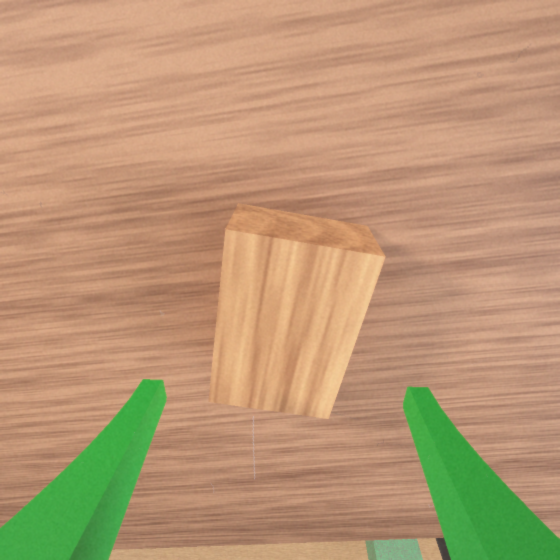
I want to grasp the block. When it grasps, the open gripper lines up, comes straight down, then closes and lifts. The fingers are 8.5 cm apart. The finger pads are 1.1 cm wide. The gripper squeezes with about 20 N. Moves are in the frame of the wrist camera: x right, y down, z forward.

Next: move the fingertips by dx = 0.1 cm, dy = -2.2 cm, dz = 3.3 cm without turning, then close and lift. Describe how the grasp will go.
It's held firmly, and lifts cleanly.

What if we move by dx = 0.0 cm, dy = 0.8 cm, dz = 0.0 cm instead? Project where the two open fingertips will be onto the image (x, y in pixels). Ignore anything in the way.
[165, 409] and [404, 417]

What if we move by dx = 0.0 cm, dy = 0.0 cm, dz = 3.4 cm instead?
[190, 364] and [377, 370]
